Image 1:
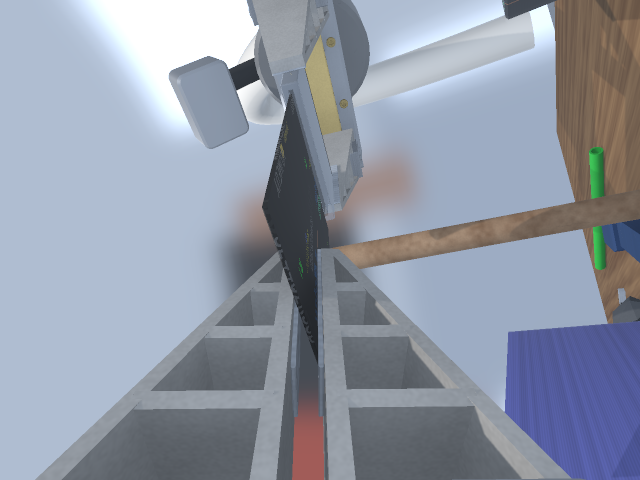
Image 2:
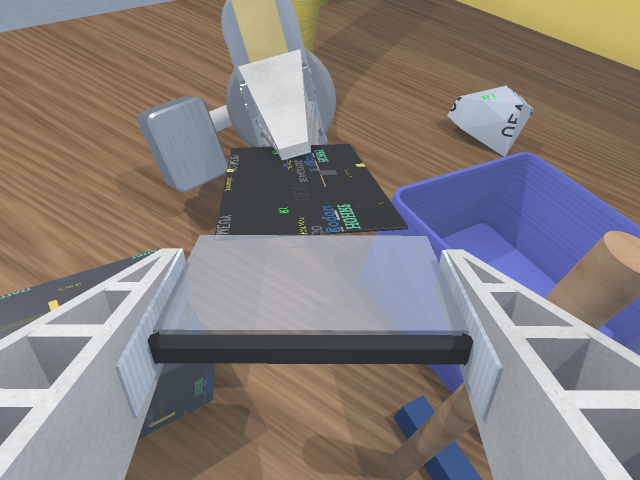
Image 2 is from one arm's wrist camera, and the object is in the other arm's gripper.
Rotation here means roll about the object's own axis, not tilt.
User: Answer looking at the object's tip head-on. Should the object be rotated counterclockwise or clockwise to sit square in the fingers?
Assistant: counterclockwise
